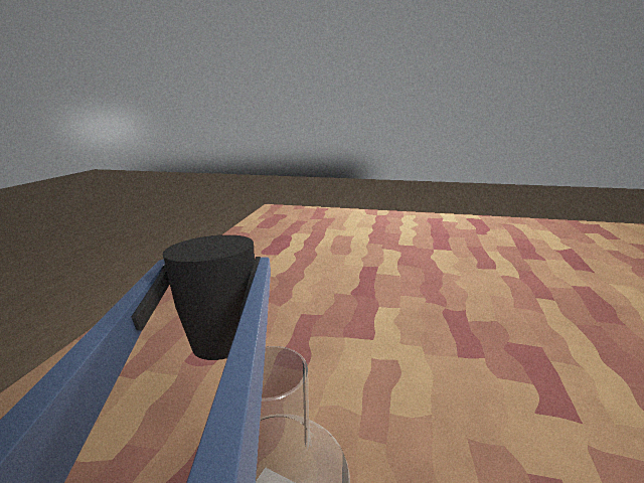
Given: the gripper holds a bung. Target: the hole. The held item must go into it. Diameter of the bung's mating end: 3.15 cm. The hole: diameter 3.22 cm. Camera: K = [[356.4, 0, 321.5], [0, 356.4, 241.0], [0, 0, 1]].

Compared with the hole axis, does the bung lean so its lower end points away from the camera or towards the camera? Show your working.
If it were straight, the bung would be seen about 55° from end-on
It's seen about 59° from end-on
Its back end leans 59 - 55 = 4° away from the camera, so its lower end points towards the camera
Final answer: towards
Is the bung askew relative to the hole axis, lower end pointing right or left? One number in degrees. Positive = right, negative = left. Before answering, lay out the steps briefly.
Lower end at (223, 342)
30 mm back along its center line: (213, 275)
If it were straight, that would be at (215, 277)
The difference has a component of 1.7 px left
At about 2.68 px/mm, that's 1.7 / 2.68 = 0.6 mm
Its back end leans asin(0.6 / 30) = 1° that way, so its lower end points right
Final answer: 1
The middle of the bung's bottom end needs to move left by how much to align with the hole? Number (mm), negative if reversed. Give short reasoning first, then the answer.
Lower end at (223, 342), hole at (268, 370)
Gap along the axis ≈ 17.8 mm
Pushed straight in, it lands at (227, 376)
Its miss has a component of 41.5 px left
Scale that way ≈ 2.35 px/mm
Offset = 41.5 / 2.35 = 17.7 mm
Final answer: -17.7
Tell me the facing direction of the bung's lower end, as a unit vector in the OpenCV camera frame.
[0.05, 0.96, 0.29]
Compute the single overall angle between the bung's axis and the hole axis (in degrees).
5°
